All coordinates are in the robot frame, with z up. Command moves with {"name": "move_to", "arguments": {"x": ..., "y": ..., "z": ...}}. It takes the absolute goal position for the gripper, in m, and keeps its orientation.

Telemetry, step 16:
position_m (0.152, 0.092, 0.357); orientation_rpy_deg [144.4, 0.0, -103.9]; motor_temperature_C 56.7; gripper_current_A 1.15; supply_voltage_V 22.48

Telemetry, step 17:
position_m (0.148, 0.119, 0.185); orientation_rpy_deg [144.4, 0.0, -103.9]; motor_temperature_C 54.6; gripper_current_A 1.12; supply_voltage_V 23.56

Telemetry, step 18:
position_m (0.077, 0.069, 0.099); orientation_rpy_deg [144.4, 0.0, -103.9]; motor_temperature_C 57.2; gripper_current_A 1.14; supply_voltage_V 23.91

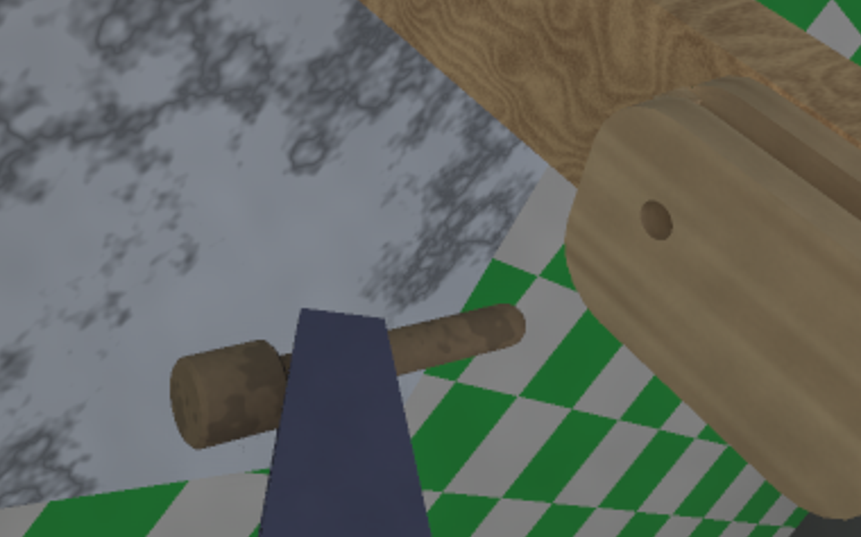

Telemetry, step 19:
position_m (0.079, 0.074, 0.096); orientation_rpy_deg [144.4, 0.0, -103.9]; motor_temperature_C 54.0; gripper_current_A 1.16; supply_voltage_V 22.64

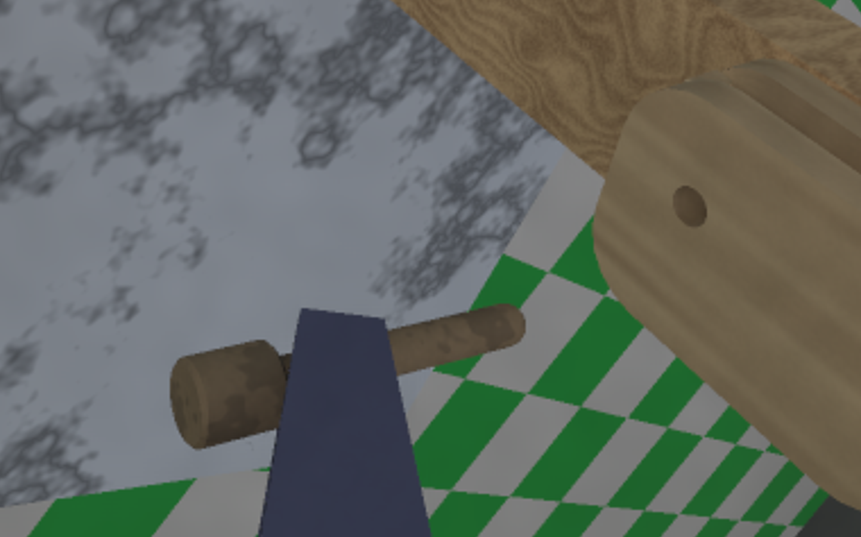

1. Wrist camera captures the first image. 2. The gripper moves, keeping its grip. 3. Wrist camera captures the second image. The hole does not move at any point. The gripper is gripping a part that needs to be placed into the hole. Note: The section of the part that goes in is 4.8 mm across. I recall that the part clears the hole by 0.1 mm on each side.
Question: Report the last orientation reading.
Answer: [144.4, 0.0, -103.9]
